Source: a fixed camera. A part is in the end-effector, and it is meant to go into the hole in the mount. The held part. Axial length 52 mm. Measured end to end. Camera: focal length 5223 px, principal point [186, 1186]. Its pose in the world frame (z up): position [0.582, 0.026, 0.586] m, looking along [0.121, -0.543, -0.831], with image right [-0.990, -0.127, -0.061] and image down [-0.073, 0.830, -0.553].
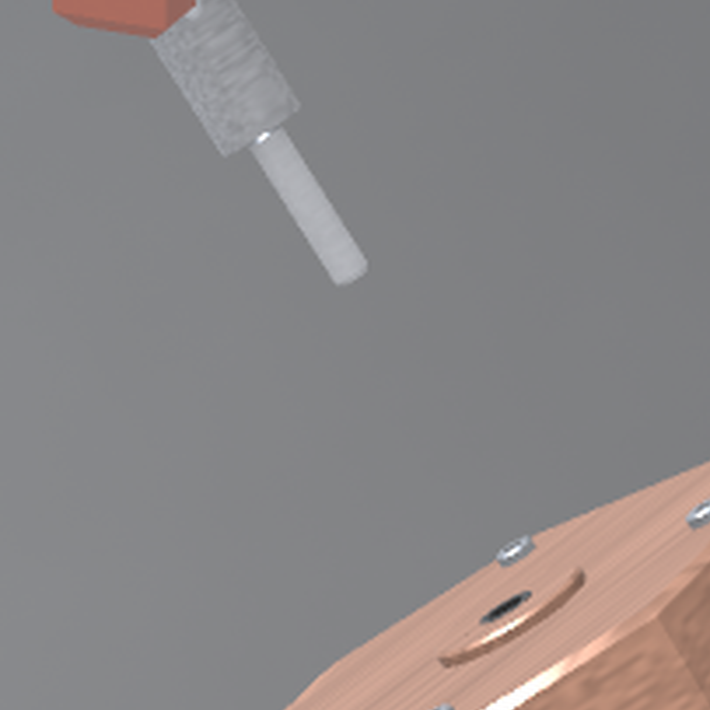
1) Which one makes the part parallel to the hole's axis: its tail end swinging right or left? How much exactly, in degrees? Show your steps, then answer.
Tip at [354, 278]
30 mm back along its center line: [199, 32]
If it were straight, that would be at [204, 30]
The difference has a component of 4.9 px left
At about 9.73 px/mm, that's 4.9 / 9.73 = 0.5 mm
Its tail end leans asin(0.5 / 30) = 1° that way, so its tip points right
=> Right, 1 degree

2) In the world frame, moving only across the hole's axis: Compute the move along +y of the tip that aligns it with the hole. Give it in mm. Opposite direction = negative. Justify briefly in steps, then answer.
Move right ≈ -4.4 mm, along [-0.82, -0.47, 0.33]
Move farther from the camera ≈ -4.3 mm, along [0.17, -0.74, -0.64]
y: -4.4 × -0.47 + -4.3 × -0.74 = 5.2 mm
=> 5.2

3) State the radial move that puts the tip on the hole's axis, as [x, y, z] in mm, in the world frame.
[2.8, 5.3, 1.3]

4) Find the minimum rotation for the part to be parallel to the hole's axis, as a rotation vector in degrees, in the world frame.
[-1, -2, 0]

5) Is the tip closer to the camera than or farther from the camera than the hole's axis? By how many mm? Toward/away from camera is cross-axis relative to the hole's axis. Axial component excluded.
Farther, 4.3 mm

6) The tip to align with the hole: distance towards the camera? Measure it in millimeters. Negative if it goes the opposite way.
4.3

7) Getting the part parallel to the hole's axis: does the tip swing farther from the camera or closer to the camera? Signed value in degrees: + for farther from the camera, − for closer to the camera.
2

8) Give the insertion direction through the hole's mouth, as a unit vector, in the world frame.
[-0.55, 0.47, -0.69]

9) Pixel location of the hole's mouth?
[505, 607]

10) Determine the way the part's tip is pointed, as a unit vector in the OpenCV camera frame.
[0.54, 0.81, 0.22]

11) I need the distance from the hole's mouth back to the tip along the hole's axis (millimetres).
37.5 mm

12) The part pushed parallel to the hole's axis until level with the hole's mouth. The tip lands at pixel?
[536, 579]
